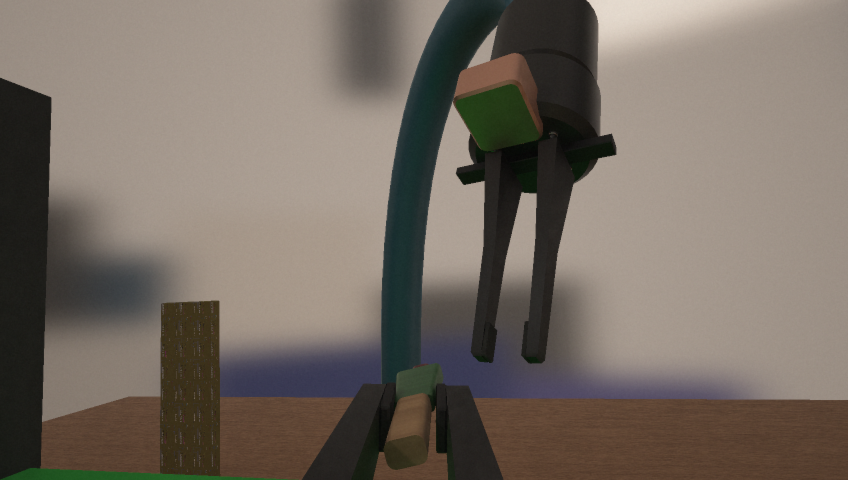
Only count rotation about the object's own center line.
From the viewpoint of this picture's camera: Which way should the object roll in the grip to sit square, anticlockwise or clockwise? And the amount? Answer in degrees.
Clockwise, 15°

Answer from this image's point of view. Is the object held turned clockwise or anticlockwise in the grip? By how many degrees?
Anticlockwise, 15°

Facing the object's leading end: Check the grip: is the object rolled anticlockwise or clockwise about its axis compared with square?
Clockwise
